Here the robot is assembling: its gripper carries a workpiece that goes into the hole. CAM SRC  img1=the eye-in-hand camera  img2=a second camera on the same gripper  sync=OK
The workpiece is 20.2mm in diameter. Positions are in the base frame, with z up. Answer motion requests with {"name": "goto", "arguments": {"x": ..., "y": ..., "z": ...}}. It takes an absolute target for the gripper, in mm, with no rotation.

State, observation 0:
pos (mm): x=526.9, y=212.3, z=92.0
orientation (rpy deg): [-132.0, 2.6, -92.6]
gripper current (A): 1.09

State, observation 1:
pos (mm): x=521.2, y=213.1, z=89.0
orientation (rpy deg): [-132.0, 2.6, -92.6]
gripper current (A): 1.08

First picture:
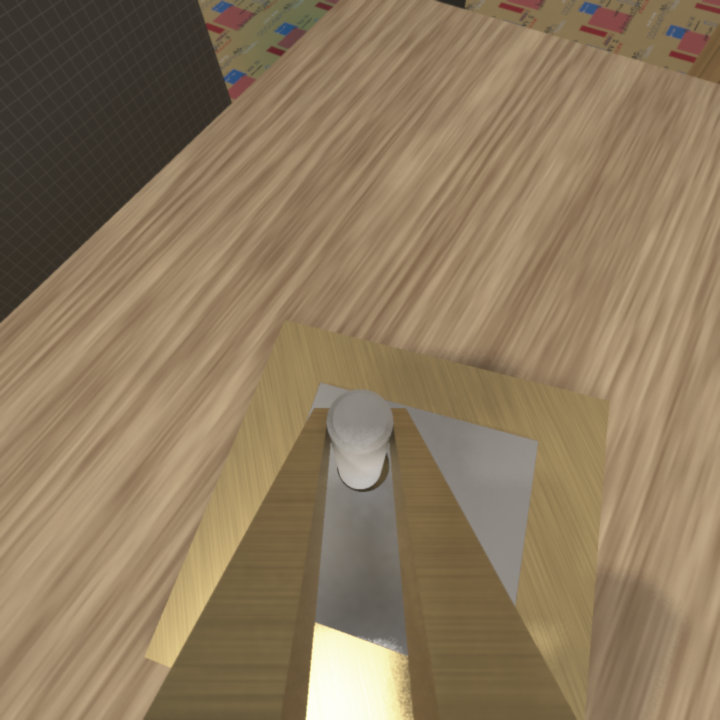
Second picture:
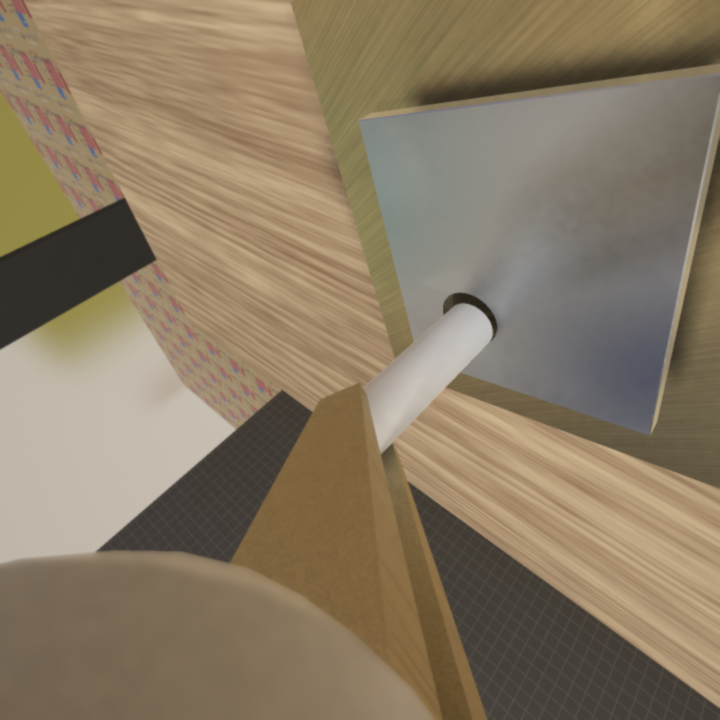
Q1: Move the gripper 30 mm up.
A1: {"name": "goto", "arguments": {"x": 521.2, "y": 213.1, "z": 119.0}}

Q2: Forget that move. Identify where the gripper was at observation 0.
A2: x=526.9, y=212.3, z=92.0
